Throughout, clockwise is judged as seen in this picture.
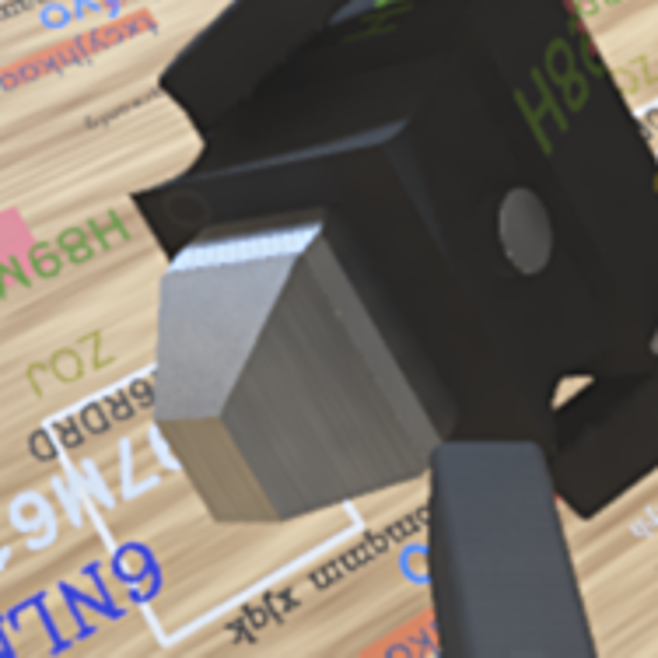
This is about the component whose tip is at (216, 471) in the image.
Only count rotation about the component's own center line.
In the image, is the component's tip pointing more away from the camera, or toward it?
toward
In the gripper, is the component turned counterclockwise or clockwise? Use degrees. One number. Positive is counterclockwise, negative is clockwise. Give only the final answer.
-19
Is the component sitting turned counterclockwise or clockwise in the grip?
clockwise
